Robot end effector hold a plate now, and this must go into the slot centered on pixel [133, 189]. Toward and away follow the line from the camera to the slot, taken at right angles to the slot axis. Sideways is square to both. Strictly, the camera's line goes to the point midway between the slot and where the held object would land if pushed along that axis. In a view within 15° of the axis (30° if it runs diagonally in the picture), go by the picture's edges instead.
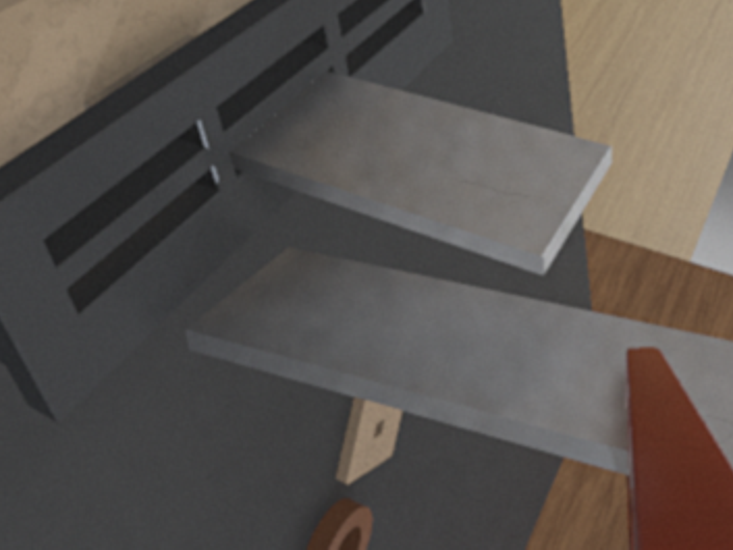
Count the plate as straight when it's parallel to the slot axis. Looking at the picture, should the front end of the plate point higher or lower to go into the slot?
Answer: higher

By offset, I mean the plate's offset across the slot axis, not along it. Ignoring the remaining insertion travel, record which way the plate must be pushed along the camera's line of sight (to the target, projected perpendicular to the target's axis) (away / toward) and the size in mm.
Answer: Toward, 31 mm

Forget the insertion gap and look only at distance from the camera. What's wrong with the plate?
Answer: Too far from the camera.

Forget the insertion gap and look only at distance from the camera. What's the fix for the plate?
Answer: Move it toward the camera.

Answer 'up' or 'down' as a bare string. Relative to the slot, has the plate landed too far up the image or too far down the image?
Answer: down

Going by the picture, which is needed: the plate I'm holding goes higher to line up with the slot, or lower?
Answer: higher

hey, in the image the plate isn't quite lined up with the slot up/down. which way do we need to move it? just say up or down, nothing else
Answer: up

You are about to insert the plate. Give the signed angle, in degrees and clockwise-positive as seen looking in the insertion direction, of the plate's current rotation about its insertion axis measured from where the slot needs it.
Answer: +14°

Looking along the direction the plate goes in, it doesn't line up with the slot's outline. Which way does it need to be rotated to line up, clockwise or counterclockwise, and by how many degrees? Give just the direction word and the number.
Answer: counterclockwise 14
